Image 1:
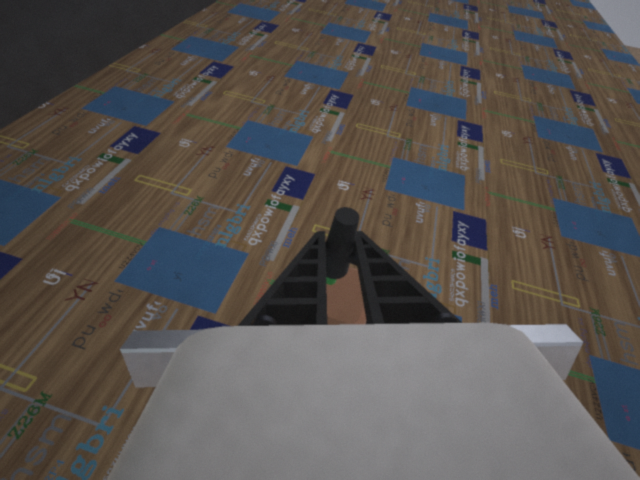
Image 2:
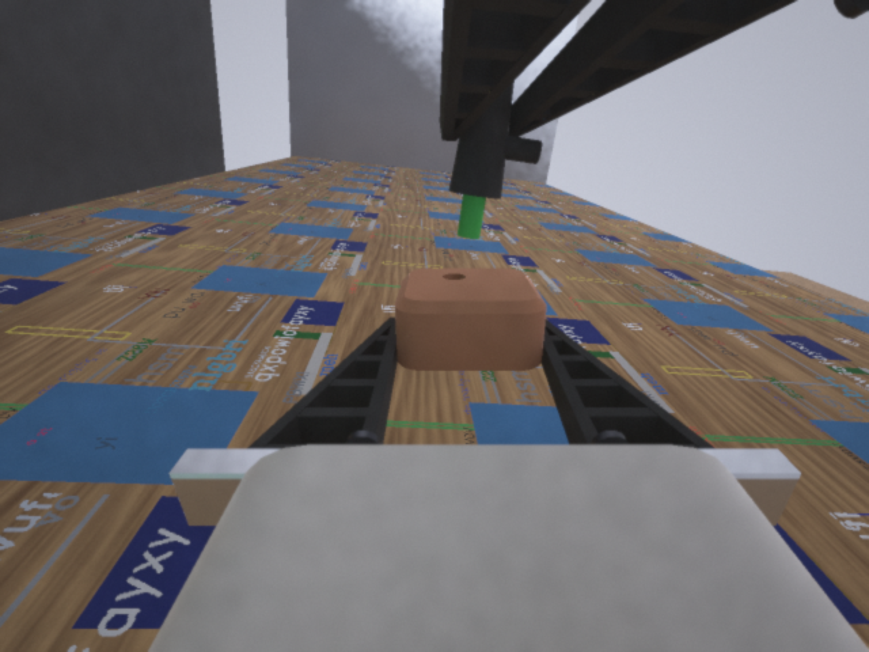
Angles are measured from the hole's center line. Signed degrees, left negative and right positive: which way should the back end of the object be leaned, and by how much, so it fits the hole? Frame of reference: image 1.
-8°
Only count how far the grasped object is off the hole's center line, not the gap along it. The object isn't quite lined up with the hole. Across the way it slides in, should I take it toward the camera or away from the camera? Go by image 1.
away
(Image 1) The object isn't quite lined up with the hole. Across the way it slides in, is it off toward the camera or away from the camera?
toward
